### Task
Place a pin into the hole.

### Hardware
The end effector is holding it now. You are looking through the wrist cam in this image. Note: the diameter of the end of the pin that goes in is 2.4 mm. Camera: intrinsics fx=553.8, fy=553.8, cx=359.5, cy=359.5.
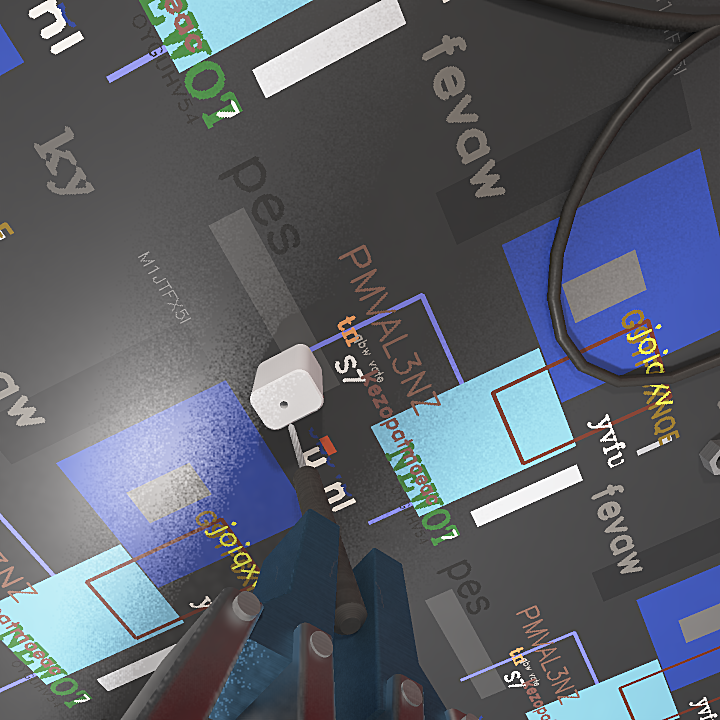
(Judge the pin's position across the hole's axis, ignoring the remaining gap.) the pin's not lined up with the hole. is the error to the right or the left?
to the right
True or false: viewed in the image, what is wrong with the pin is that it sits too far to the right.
True
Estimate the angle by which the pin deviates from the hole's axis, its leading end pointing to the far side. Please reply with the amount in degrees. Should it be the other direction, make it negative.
3.8
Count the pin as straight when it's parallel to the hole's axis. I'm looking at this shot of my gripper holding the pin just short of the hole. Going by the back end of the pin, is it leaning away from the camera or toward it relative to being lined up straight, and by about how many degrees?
Toward the camera, 3.8°
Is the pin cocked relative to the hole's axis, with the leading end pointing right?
no
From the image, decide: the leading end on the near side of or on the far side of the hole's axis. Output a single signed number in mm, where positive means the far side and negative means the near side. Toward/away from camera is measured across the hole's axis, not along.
-0.5
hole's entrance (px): [283, 404]
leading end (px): [290, 423]
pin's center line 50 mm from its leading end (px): [310, 491]
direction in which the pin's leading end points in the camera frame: [-0.24, -0.30, 0.92]
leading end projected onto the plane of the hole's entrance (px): [291, 404]
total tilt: 9.4°
